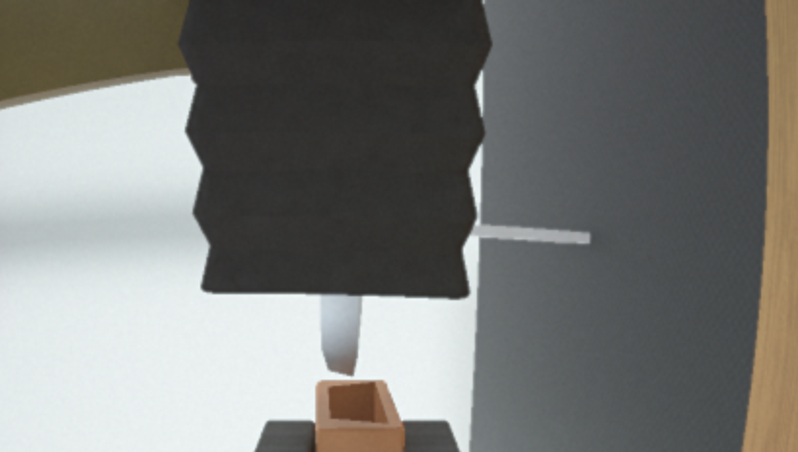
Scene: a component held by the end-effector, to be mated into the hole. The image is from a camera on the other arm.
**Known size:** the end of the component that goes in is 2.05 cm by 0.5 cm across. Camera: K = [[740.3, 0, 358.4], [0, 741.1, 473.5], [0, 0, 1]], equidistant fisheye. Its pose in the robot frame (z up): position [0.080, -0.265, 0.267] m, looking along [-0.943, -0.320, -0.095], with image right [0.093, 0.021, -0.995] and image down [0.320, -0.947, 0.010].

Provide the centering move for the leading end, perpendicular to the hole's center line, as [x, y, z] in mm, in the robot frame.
[3.0, 0.0, -1.4]
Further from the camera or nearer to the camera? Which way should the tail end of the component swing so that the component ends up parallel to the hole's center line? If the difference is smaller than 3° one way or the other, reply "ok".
Further
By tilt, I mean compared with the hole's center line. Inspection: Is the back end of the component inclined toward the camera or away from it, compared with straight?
The back end is inclined 22° toward the camera.
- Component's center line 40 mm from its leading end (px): [344, 74]
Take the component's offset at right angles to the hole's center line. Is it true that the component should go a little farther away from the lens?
No
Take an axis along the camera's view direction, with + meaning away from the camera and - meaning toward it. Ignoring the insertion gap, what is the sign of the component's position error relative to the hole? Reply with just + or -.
+
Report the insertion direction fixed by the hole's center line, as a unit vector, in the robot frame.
[-0.02, -1.00, -0.02]
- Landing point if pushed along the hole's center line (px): [343, 396]
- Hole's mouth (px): [355, 400]
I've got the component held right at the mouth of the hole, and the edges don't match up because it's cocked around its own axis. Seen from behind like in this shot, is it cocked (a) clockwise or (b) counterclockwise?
a
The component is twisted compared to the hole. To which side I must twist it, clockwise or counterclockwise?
Counterclockwise
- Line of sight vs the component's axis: 58°
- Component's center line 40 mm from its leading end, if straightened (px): [342, 74]
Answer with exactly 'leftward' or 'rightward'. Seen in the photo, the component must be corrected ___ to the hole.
rightward
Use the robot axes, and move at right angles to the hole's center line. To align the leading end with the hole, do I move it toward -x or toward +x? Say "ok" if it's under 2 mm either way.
+x
